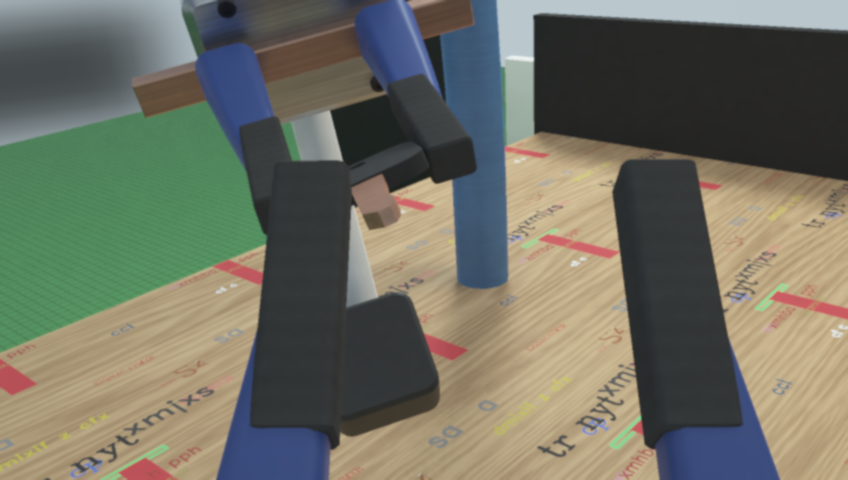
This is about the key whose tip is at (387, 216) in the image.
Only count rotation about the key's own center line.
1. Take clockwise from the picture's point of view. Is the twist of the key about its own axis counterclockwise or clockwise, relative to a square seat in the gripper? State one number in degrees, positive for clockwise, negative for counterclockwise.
-8
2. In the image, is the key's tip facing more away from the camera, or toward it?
Toward
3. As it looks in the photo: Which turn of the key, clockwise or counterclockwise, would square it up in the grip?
Clockwise
